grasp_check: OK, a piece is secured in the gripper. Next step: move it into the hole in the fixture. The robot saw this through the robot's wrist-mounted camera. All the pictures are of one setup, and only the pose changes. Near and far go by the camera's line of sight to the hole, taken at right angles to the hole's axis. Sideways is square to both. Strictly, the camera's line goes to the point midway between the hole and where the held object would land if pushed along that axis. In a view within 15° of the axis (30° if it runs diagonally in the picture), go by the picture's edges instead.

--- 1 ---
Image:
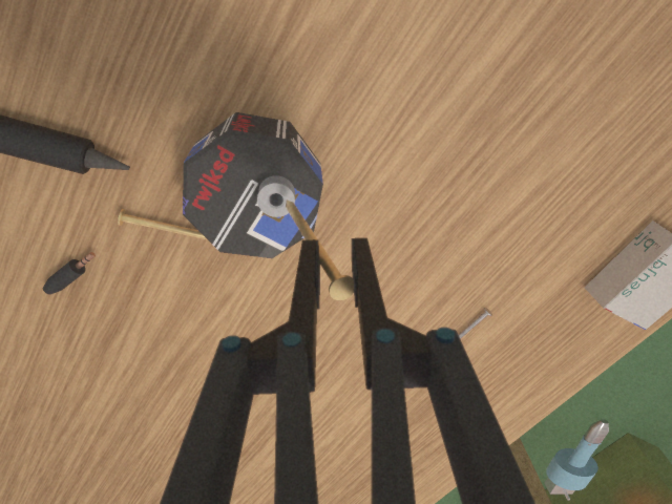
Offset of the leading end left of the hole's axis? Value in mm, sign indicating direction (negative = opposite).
-4.9

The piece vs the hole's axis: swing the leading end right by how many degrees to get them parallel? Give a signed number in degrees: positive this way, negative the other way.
15

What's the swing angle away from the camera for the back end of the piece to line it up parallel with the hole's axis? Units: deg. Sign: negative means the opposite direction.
3

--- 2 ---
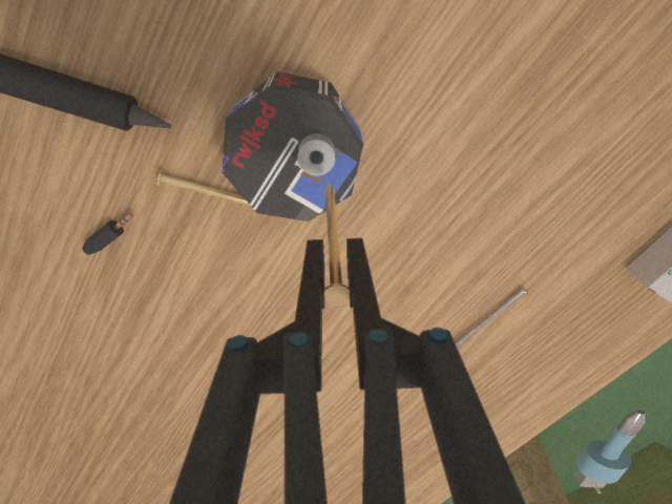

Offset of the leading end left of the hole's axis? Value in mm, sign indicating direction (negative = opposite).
-6.0

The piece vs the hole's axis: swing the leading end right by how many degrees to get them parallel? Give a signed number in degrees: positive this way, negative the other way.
2

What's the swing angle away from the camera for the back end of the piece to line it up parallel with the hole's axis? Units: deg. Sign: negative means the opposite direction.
-7

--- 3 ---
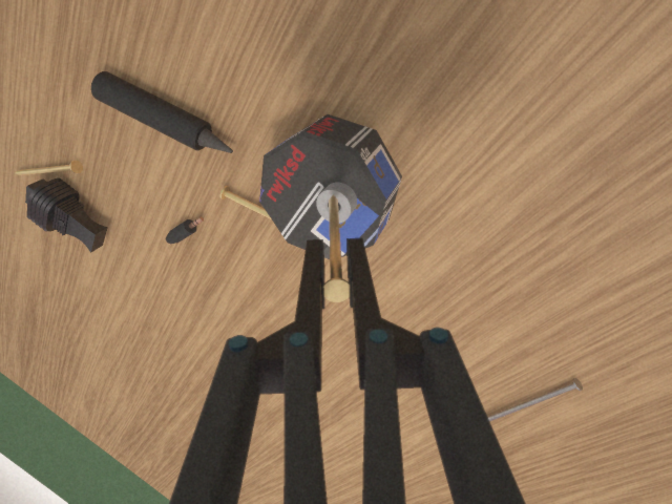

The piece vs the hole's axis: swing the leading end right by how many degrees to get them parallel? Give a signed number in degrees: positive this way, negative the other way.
17

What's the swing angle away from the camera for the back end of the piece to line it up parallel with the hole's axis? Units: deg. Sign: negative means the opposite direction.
15

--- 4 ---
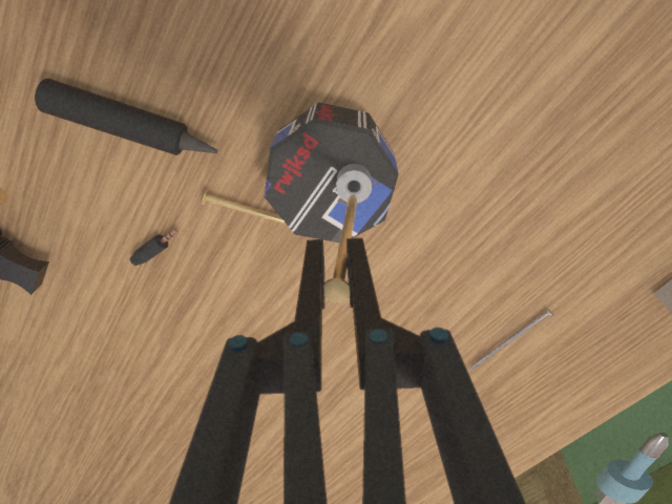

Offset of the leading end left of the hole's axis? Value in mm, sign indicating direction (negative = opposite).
0.2

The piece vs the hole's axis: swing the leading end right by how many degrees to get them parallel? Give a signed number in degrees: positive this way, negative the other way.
-4

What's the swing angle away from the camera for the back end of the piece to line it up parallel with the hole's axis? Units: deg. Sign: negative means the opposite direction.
0

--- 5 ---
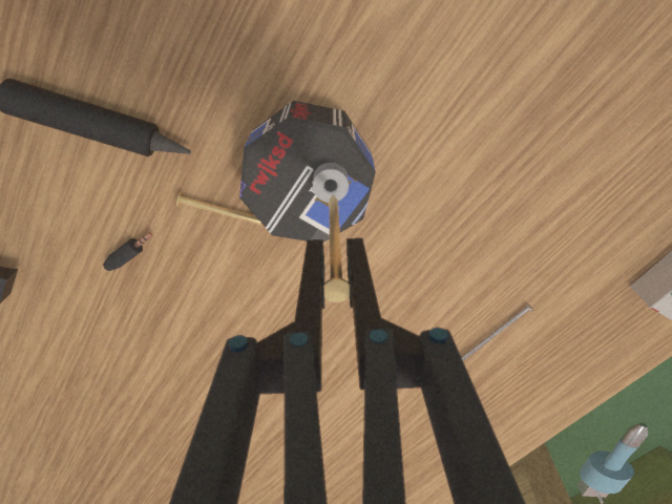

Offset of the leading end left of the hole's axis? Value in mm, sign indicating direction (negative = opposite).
-1.2

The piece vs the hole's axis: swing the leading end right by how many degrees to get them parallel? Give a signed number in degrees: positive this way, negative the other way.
1

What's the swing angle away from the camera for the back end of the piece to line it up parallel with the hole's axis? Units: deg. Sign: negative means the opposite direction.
0

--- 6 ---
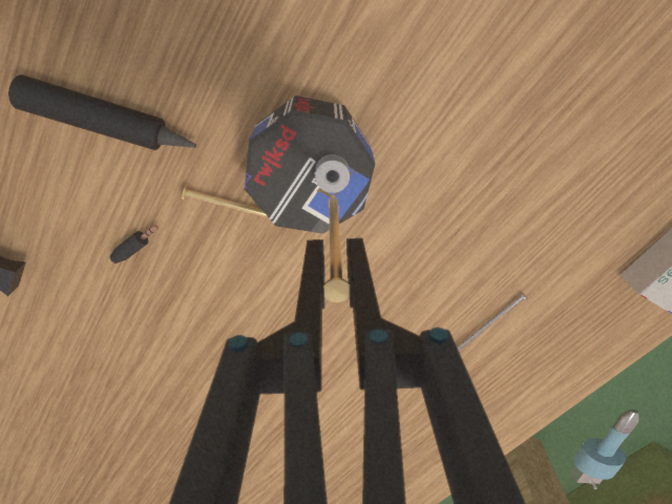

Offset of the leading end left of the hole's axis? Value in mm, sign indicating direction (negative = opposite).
0.0

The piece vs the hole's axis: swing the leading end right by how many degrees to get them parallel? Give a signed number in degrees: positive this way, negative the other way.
0

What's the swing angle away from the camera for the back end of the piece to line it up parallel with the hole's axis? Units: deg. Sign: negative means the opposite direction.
0

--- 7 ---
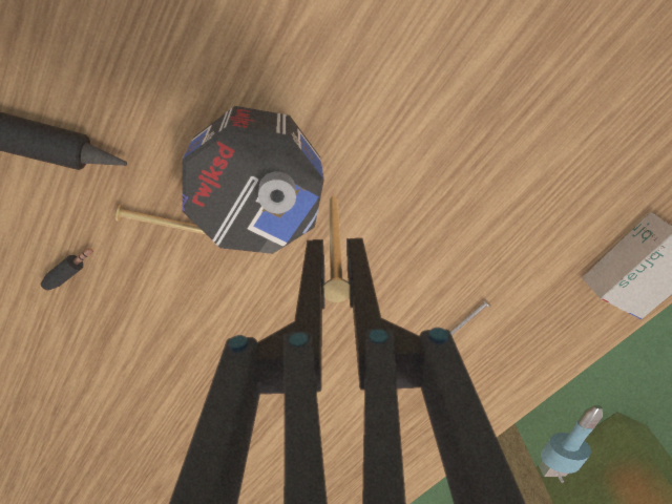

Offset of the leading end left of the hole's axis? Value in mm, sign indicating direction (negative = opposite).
-26.4

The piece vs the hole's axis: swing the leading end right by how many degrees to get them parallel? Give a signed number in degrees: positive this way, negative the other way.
-4

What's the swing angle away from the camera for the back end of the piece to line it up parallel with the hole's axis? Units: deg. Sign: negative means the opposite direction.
2

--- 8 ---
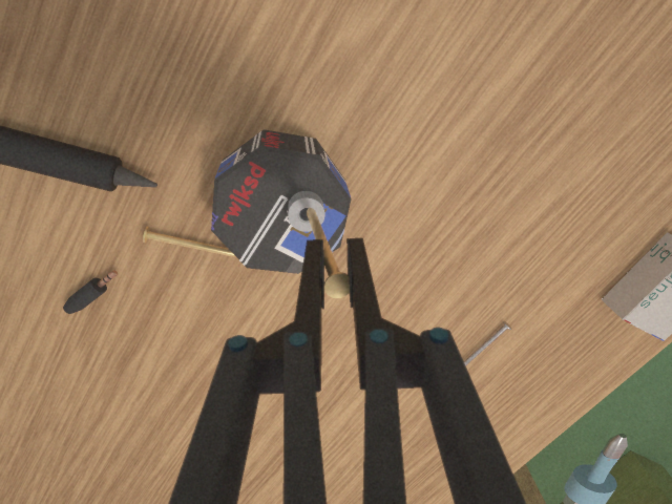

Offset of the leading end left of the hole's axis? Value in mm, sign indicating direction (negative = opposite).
-1.7

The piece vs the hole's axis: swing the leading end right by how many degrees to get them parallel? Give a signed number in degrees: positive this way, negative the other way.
5

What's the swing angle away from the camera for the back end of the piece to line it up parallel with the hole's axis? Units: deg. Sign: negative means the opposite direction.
3
